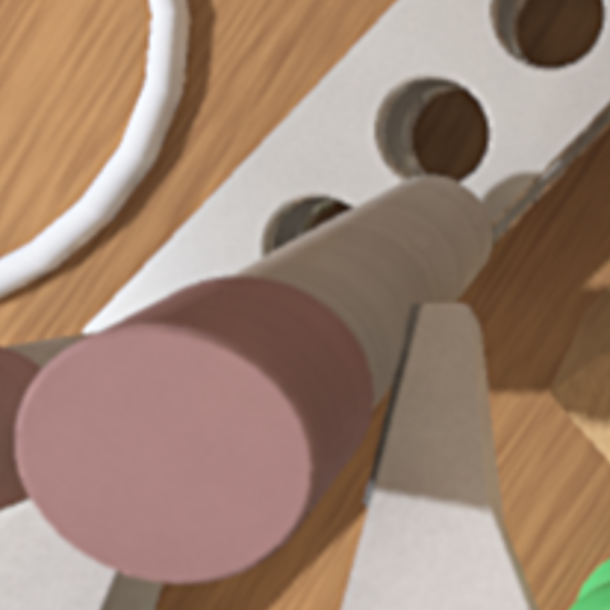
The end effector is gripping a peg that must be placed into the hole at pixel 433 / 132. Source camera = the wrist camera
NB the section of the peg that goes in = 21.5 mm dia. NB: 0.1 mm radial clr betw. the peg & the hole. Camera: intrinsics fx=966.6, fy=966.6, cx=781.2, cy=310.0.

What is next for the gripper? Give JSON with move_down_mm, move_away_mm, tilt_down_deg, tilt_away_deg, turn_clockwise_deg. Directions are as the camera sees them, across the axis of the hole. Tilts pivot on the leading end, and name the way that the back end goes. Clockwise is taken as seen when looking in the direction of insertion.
{"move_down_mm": -19.0, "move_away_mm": 5.9, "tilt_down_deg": -9, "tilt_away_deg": 7, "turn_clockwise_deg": 0}
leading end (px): (433, 233)
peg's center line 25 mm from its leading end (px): (399, 262)
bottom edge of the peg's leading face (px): (429, 288)
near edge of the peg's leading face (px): (492, 239)
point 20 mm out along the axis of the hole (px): (397, 121)
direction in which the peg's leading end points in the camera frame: [-0.13, -0.26, 0.96]
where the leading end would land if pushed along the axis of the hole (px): (453, 232)
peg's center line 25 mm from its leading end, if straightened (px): (383, 234)
